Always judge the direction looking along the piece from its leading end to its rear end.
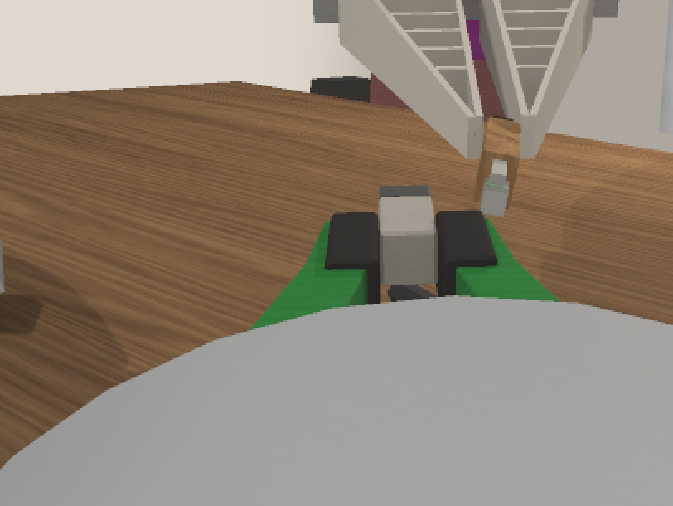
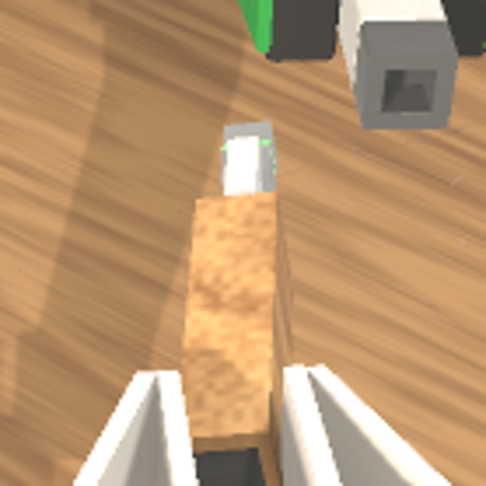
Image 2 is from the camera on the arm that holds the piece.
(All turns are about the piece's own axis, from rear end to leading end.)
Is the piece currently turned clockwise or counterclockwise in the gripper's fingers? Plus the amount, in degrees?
Clockwise, 12°

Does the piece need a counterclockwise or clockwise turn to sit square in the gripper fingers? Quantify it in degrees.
Counterclockwise, 12°

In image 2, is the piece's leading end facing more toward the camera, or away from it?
Away
